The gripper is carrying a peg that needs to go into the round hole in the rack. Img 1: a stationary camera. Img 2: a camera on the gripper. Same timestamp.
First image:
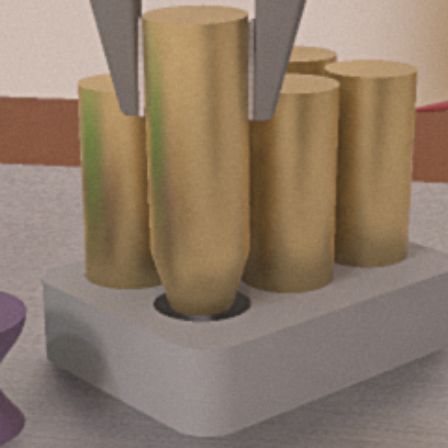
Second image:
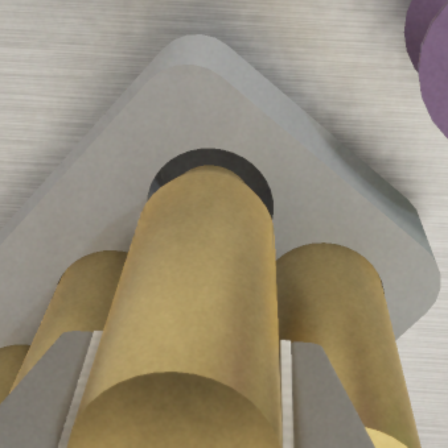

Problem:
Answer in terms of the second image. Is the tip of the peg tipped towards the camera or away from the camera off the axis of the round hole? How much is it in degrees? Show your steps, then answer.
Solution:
If it were straight, the peg would be seen about 26° from end-on
It's seen about 24° from end-on
Its back end leans 26 - 24 = 2° towards the camera, so its tip points away from the camera
Answer: Away, 2°
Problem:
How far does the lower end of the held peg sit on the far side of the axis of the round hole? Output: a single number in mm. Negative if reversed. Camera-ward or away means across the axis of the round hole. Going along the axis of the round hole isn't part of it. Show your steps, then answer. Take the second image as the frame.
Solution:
The second image: tip at x=210, y=203, round hole at x=210, y=207
The first image: tip at x=201, y=303, round hole at x=202, y=303
Let g be the gap along the axis, d the offset away from the second image's camera, and s the offset to the right in the second image
s ≈ -0.1 mm
In the second image it looks -0.7 mm out along the axis: 0.44 g + 0.9 d = -0.7
In the first image it looks 0.0 mm out along the axis: 0.93 g + 0.35 d + 0.1 s = 0.0
Solving: g = 0.4 mm, d = -1.0 mm
Answer: -1.0
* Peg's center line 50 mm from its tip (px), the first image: x=197, y=120
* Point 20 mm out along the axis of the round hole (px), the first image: x=201, y=232
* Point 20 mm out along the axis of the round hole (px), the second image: x=203, y=255
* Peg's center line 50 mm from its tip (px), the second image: x=191, y=341
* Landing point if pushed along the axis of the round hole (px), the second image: x=210, y=202
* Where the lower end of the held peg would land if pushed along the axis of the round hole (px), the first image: x=201, y=304
